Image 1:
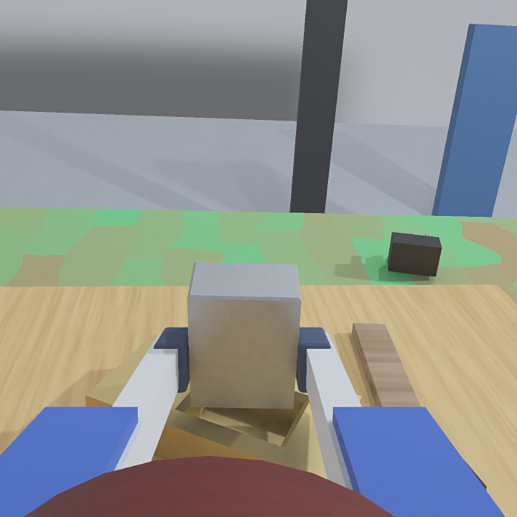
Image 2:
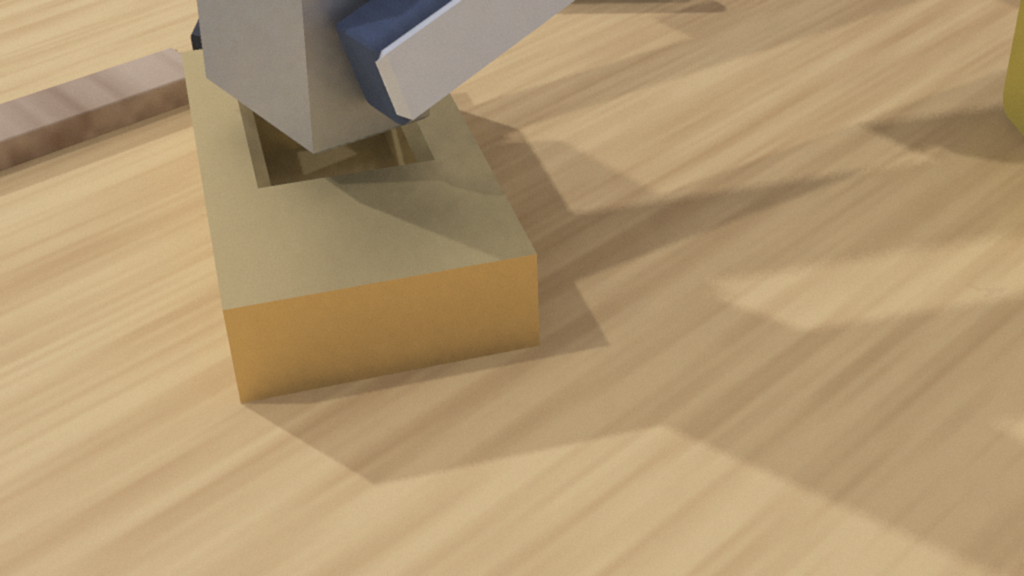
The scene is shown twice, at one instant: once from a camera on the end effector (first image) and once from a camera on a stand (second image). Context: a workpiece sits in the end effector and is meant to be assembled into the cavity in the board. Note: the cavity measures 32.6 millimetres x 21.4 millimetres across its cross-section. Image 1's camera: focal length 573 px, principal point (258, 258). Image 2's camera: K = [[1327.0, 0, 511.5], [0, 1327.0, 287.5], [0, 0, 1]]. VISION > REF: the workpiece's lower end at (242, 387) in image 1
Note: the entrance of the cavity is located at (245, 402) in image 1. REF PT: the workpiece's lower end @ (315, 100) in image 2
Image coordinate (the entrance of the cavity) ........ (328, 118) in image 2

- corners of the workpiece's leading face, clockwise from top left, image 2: (212, 82), (316, 53), (423, 119), (315, 154)
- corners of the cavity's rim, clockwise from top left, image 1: (215, 370), (304, 398), (280, 440), (183, 407)
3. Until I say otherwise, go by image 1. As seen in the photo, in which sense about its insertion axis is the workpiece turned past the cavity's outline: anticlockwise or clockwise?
anticlockwise
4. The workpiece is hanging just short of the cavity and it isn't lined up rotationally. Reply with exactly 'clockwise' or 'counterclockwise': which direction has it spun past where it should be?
counterclockwise
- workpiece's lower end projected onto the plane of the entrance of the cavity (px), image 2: (318, 125)
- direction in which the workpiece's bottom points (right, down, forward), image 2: [-0.01, 0.83, 0.55]
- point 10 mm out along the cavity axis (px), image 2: (320, 57)
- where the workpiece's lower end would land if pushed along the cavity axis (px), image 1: (242, 397)
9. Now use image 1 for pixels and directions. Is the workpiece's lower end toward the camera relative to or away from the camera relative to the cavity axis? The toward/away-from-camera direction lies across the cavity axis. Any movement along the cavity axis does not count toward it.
away
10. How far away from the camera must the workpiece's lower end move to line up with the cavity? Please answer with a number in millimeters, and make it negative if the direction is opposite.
-2.2
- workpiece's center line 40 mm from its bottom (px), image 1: (245, 279)
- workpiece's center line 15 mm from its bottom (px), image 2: (308, 5)
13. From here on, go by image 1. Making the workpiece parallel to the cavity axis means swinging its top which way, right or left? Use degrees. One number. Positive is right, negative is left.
1
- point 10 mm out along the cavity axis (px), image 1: (246, 377)
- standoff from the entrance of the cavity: 4.1 mm
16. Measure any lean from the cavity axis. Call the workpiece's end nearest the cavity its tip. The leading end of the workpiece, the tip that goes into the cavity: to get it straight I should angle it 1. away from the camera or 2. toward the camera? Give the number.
2
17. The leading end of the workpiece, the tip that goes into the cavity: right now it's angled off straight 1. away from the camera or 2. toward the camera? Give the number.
1
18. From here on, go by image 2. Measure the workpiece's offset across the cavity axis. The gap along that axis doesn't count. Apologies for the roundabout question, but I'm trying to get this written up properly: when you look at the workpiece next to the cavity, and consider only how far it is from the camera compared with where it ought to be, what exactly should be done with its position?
Move it farther from the camera
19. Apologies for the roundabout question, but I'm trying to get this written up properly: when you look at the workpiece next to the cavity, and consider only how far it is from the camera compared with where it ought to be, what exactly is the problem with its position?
It's too close to the camera
